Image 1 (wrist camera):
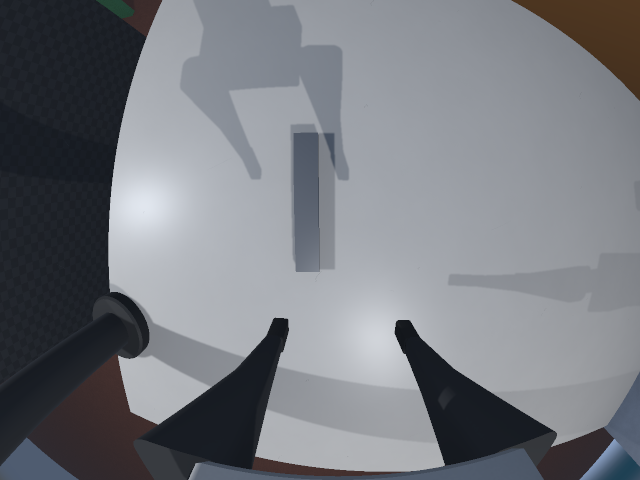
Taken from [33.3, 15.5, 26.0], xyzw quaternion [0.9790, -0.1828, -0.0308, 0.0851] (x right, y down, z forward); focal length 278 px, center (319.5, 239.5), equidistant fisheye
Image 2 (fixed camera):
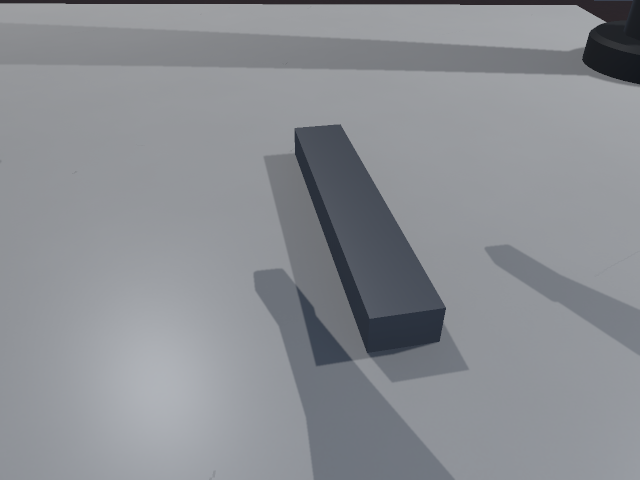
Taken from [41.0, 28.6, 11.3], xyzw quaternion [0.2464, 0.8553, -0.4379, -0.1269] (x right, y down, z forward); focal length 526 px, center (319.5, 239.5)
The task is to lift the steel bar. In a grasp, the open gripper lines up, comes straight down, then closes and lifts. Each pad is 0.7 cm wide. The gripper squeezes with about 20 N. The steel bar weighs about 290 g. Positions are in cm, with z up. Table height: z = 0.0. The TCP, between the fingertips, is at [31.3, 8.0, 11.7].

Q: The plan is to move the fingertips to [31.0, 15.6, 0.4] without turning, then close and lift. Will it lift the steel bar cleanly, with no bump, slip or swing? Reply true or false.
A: true

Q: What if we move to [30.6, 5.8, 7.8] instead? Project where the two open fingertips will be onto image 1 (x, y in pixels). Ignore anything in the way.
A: [298, 327] and [381, 329]

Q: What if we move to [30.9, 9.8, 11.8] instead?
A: [268, 302] and [378, 305]
